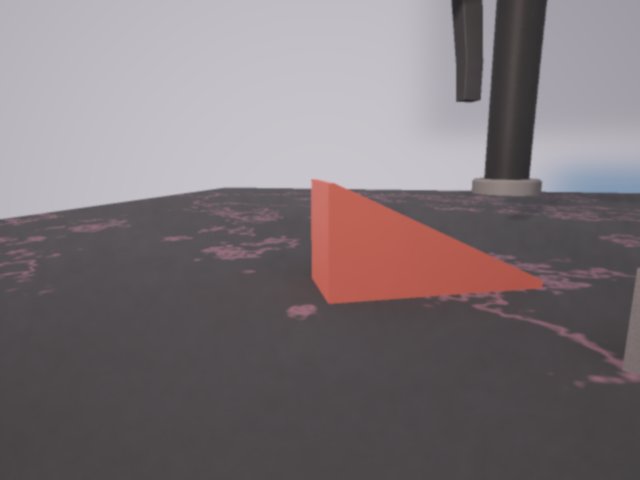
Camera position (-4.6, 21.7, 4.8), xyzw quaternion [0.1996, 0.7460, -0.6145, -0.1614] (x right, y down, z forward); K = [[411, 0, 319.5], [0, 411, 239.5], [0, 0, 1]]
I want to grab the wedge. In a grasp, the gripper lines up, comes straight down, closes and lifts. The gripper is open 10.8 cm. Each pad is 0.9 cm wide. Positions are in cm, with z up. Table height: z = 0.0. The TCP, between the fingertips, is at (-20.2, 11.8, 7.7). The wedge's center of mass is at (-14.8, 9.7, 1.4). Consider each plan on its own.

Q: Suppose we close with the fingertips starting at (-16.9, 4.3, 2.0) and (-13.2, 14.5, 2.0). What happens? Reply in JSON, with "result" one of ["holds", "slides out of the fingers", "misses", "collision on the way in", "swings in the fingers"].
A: {"result": "holds"}

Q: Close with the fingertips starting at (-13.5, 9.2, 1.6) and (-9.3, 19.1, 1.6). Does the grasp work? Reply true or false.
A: false

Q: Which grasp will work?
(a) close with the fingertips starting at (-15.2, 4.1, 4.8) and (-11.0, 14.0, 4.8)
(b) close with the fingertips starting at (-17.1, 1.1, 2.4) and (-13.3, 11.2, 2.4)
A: (b)

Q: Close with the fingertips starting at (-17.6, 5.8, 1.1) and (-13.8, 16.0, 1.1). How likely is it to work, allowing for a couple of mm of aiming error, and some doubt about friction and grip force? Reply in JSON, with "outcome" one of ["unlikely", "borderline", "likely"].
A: {"outcome": "likely"}

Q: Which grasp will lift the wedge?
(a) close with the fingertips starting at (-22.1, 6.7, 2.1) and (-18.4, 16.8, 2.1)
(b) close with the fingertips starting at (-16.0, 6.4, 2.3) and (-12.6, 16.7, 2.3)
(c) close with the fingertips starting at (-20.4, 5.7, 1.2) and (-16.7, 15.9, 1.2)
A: (b)
